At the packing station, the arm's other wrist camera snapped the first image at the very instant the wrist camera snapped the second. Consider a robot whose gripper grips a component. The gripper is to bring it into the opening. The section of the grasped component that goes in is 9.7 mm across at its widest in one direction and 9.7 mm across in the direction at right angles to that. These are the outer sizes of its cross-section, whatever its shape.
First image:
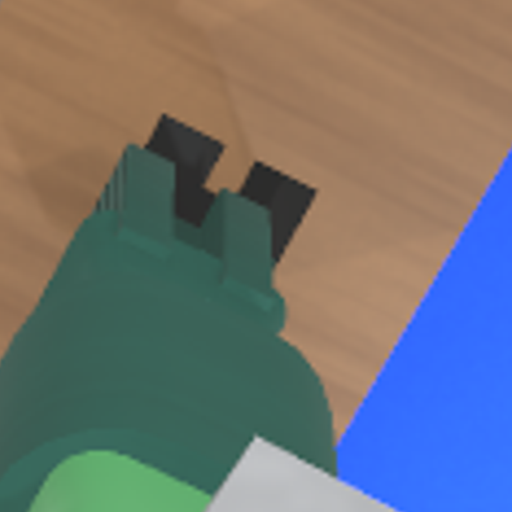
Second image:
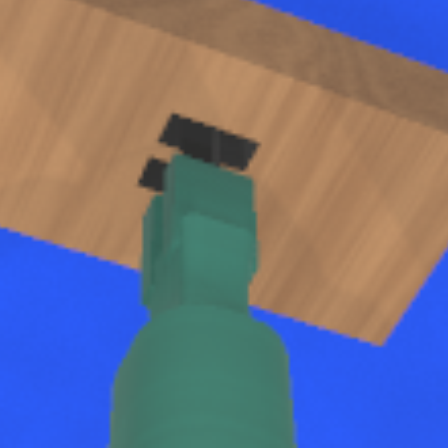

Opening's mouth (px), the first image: x=200, y=226
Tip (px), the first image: x=163, y=238
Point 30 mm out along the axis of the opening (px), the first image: x=198, y=413
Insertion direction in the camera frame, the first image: [0.00, -0.37, 0.93]
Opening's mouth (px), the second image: x=197, y=164
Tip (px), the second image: x=197, y=195
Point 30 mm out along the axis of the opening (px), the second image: x=200, y=340
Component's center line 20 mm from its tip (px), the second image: x=199, y=310
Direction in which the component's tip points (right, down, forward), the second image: [-0.01, -0.55, 0.83]
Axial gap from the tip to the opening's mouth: 3.0 mm
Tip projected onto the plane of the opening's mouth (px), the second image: x=197, y=179
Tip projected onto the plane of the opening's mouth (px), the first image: x=164, y=223

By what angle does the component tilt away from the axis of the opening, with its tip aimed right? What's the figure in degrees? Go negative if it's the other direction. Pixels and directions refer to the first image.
0

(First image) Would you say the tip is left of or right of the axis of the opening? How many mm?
2.3 mm left

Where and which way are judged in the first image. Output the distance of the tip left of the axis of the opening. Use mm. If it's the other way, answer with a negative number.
2.3
